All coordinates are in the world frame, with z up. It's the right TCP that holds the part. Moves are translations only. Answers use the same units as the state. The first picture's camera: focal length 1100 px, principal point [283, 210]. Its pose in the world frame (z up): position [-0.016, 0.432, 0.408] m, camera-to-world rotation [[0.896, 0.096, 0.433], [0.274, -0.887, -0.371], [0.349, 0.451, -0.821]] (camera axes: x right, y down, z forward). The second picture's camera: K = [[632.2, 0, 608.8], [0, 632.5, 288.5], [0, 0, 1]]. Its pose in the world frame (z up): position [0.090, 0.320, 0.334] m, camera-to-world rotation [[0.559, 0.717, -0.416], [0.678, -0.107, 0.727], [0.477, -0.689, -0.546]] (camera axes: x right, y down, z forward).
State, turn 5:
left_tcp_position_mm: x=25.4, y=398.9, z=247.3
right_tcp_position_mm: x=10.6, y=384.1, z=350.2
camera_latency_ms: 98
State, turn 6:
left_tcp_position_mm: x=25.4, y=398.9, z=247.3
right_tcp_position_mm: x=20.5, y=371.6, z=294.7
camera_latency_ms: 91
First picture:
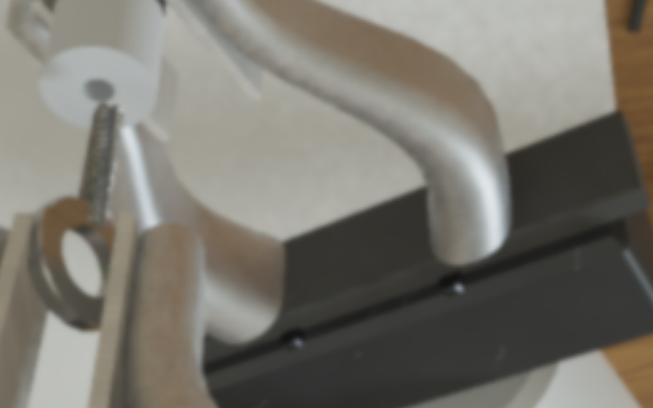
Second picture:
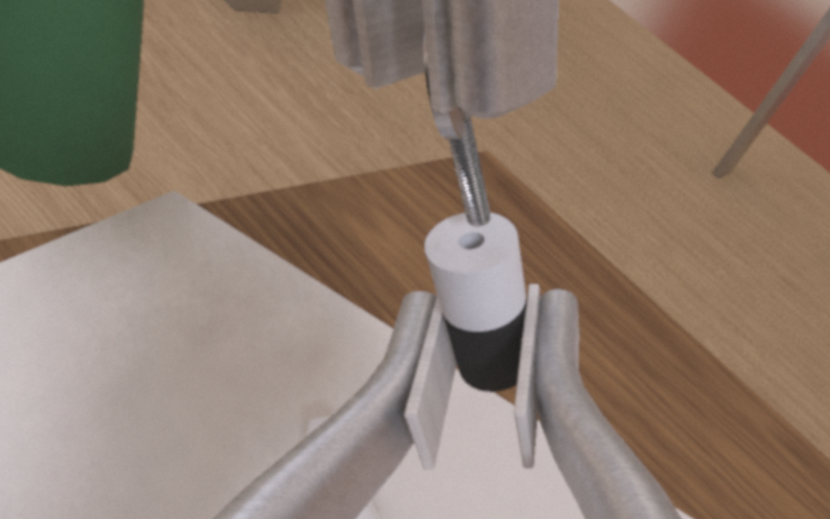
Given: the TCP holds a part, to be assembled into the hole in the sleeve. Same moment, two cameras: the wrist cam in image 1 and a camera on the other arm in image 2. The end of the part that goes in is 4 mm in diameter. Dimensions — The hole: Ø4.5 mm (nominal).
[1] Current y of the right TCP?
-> 371.6
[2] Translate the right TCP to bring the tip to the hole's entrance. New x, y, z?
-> x=20.0, y=372.6, z=289.4
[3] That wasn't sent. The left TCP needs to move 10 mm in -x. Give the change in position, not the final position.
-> x=-10.0, y=0.0, z=0.0
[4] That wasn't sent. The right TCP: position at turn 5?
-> x=10.6, y=384.1, z=350.2
